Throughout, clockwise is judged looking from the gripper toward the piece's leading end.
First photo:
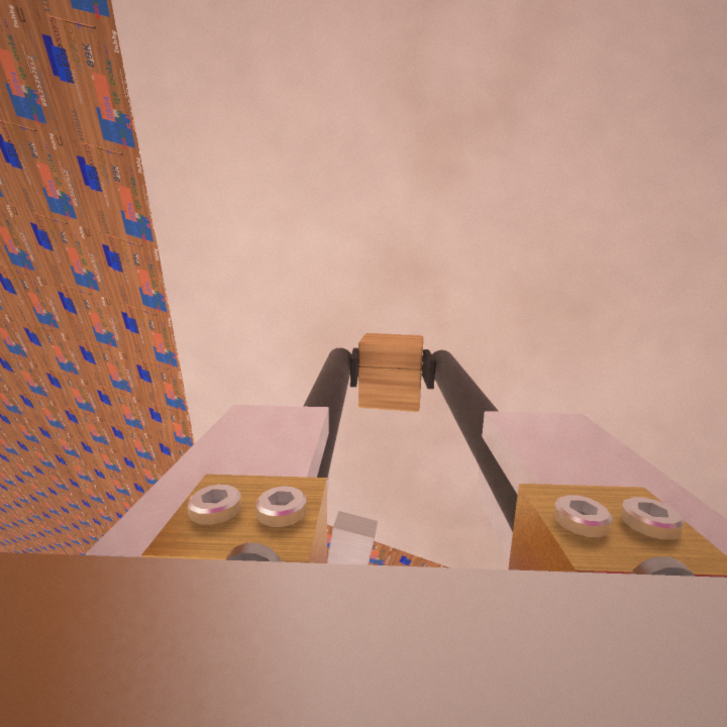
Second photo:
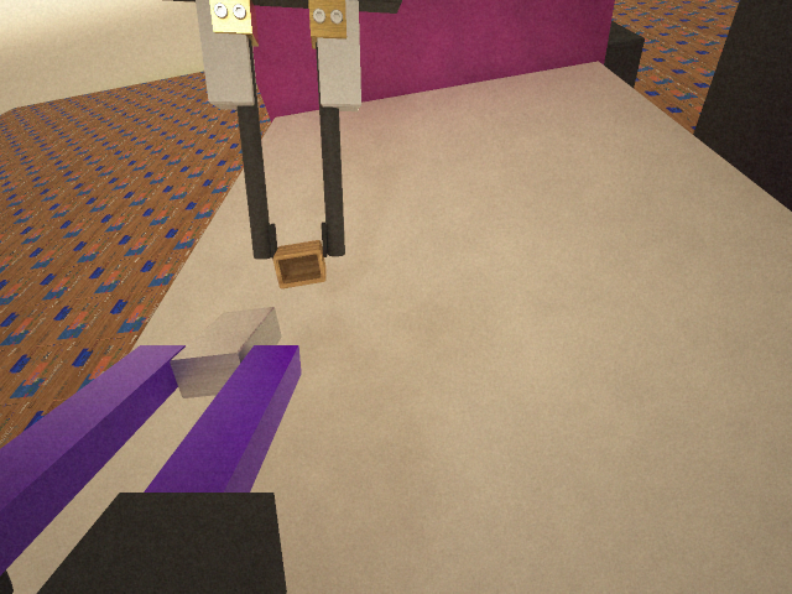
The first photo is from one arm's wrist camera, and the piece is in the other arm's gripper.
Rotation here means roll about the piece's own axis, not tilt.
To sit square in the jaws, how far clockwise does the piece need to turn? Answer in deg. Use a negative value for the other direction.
7.1
